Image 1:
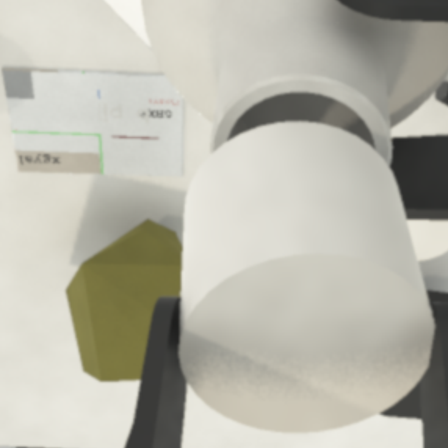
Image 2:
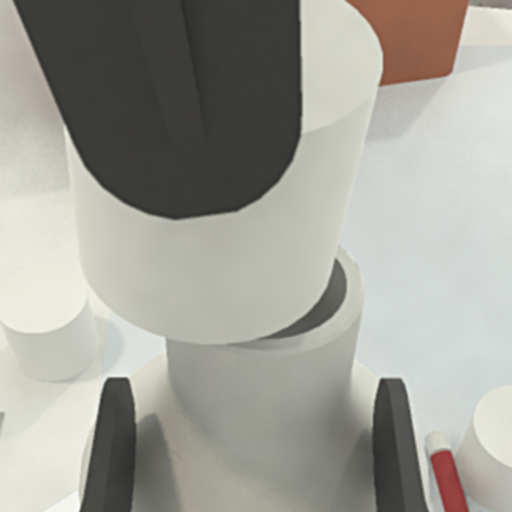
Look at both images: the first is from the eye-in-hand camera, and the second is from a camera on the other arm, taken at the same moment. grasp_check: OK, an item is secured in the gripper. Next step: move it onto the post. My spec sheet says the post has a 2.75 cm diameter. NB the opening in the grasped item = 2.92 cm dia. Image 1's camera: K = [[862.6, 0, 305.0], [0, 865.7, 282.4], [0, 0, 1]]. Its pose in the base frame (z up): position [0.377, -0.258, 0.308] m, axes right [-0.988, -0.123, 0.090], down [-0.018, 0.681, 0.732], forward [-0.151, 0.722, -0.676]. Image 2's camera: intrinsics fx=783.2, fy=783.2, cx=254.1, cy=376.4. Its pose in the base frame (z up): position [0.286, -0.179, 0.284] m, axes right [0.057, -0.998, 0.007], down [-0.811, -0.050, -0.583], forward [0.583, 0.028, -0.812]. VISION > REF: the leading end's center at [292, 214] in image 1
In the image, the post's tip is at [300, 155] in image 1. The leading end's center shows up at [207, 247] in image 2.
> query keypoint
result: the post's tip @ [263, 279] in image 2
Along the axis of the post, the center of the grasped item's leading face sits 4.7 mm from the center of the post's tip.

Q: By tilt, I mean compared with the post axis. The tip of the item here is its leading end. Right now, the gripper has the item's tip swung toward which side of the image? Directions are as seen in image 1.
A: Left
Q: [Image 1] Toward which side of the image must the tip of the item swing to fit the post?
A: Right
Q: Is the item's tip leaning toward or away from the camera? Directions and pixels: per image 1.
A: It's leaning away from the camera.
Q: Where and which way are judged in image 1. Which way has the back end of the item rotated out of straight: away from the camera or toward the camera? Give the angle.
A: Toward the camera, 4°
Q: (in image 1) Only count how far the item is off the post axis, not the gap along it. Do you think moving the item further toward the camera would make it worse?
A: No
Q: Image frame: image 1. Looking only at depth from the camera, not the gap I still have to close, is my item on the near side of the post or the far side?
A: It's on the far side.
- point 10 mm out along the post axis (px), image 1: [299, 199]
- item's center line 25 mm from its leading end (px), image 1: [305, 329]
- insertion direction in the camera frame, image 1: [0.02, -0.72, 0.70]
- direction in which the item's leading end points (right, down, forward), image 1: [-0.08, -0.67, 0.74]
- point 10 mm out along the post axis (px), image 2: [266, 218]
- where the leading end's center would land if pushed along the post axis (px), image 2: [207, 275]
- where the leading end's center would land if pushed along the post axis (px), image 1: [293, 193]
